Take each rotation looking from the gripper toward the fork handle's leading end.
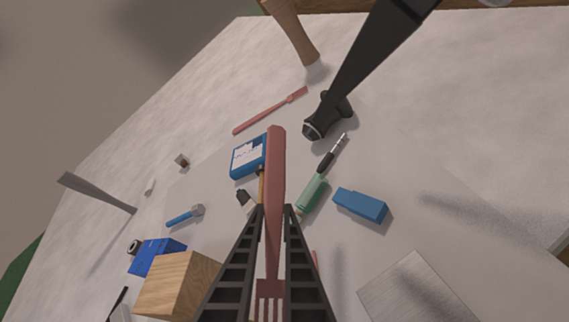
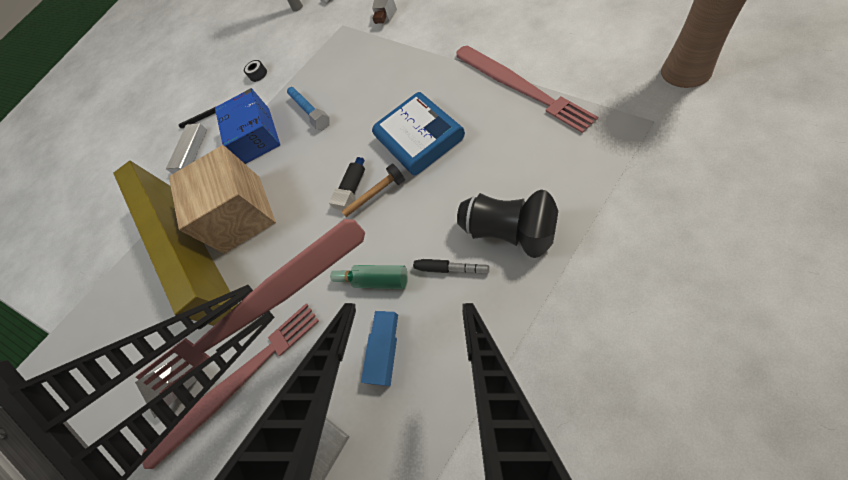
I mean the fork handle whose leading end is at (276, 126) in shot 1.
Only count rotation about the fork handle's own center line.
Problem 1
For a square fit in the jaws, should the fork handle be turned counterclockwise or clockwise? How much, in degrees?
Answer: 17 degrees counterclockwise
